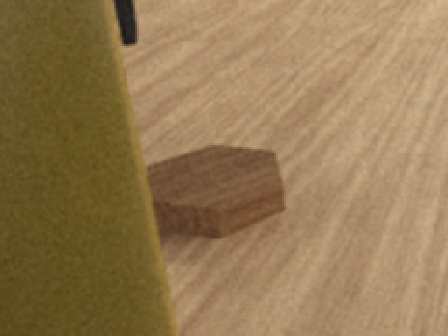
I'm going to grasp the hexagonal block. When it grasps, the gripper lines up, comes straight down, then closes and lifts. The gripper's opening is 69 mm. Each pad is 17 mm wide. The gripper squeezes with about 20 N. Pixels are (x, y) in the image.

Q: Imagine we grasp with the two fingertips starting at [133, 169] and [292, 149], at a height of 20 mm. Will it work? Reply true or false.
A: false
